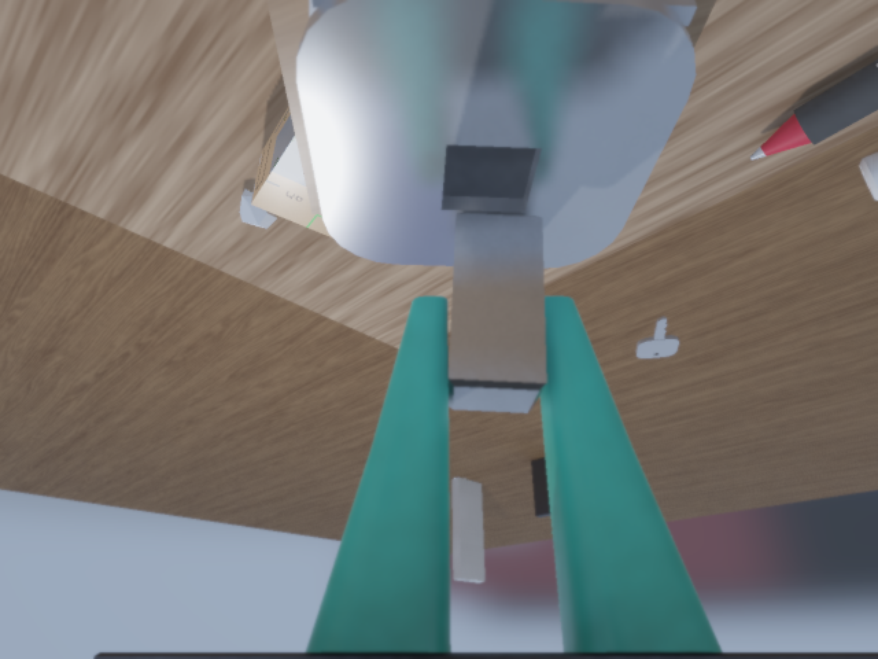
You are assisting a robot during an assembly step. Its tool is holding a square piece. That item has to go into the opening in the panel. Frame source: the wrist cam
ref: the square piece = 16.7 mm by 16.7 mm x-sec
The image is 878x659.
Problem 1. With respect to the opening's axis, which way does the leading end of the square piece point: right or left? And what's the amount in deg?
Right, 4 deg

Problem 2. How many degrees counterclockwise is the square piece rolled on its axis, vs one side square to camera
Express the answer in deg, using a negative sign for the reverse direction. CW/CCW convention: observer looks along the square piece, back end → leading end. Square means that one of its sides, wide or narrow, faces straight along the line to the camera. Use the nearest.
-5

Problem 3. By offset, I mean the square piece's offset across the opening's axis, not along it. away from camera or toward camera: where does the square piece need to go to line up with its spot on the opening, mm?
toward camera, 11.9 mm

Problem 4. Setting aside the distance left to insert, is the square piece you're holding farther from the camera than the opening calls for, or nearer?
Farther

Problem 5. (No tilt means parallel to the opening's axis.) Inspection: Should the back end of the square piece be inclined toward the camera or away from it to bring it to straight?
The back end should be inclined 6° toward the camera.

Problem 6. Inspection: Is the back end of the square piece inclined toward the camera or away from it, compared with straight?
The back end is inclined 6° away from the camera.

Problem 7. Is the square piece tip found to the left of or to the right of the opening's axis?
Right

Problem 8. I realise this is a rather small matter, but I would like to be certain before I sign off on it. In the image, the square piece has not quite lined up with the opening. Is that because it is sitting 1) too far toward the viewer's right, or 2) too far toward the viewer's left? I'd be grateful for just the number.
1

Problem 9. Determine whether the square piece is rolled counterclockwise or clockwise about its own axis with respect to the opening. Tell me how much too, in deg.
Counterclockwise, 3 deg

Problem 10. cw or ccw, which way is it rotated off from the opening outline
ccw
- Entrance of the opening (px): (488, 181)
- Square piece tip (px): (495, 234)
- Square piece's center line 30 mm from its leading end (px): (493, 371)
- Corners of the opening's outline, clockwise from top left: (446, 144), (541, 148), (524, 212), (441, 209)
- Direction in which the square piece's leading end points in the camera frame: [0.05, -0.92, 0.39]
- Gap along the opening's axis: 0.36 cm
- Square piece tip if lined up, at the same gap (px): (489, 195)
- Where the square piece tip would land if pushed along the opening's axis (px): (494, 221)
